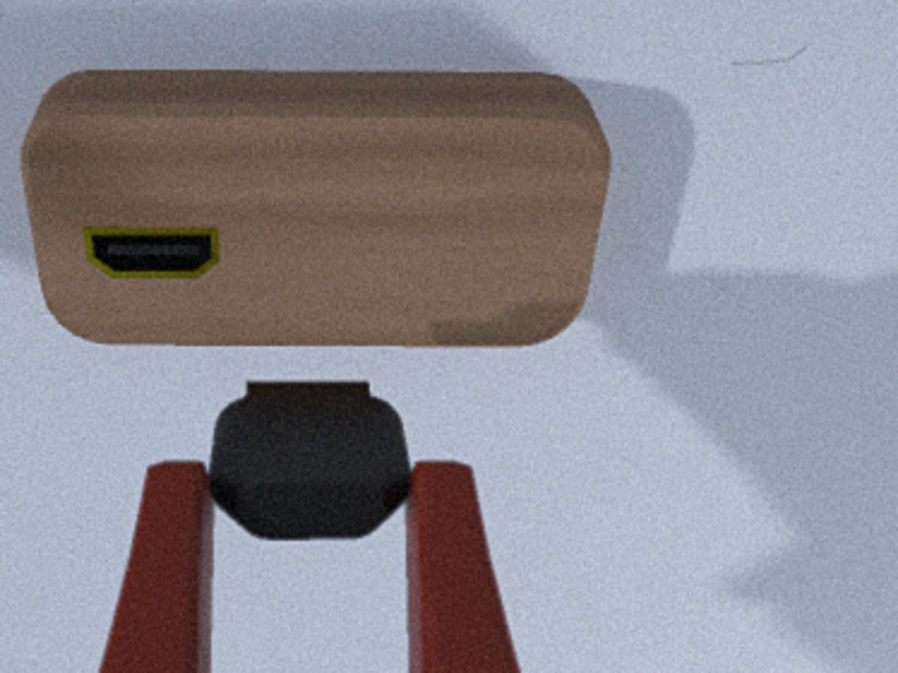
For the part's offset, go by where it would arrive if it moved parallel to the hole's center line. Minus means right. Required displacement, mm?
20 mm
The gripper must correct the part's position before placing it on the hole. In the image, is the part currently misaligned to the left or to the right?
To the right
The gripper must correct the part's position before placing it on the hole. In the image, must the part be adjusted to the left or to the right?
To the left
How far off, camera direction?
6 mm too far from the camera.
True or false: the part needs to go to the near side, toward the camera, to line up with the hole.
True
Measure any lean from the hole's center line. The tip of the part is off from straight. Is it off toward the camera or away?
away
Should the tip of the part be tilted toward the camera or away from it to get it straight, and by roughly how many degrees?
Toward the camera, 11.0°
